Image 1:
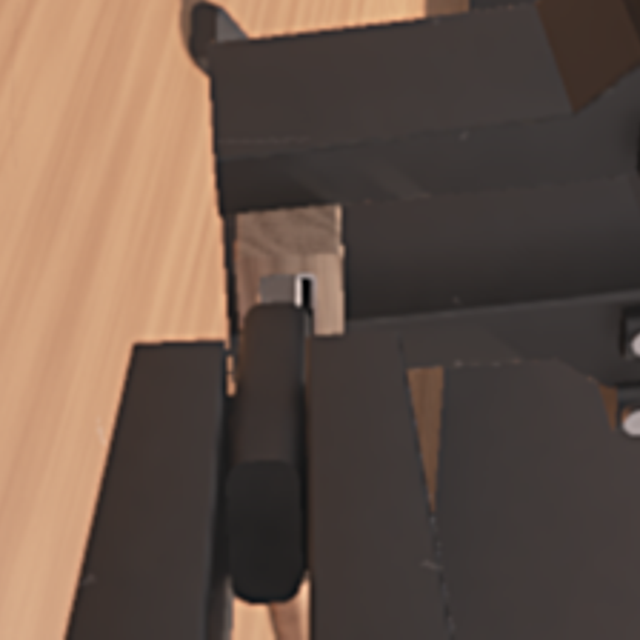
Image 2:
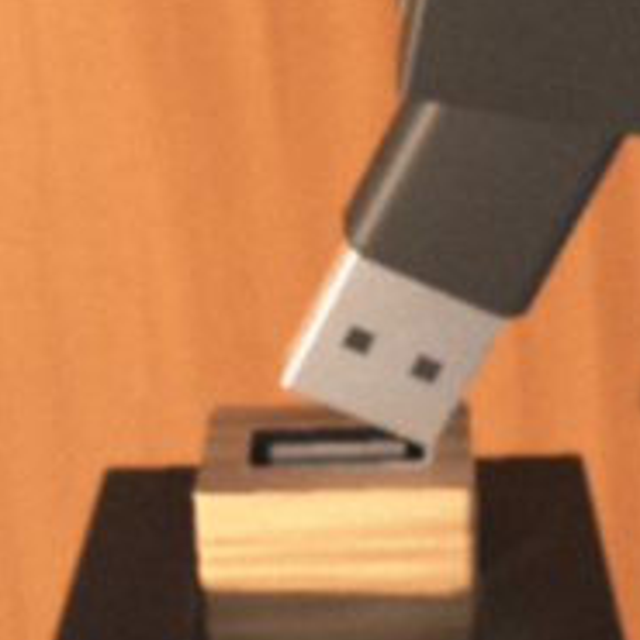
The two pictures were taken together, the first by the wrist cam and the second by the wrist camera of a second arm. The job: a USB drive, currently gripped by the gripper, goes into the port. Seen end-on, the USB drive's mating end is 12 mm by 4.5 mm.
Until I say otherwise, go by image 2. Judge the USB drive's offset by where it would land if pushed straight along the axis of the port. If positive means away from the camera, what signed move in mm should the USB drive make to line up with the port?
-1 mm
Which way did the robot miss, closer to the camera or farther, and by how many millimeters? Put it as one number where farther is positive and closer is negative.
+1 mm
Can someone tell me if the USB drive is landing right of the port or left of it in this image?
It's landing right of it.
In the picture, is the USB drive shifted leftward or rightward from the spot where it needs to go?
It's shifted rightward.
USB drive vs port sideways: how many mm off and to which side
2 mm, right
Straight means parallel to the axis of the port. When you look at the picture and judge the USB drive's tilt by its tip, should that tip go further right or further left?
The tip should go further right.
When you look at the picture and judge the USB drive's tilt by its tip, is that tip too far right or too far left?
The tip is too far left.
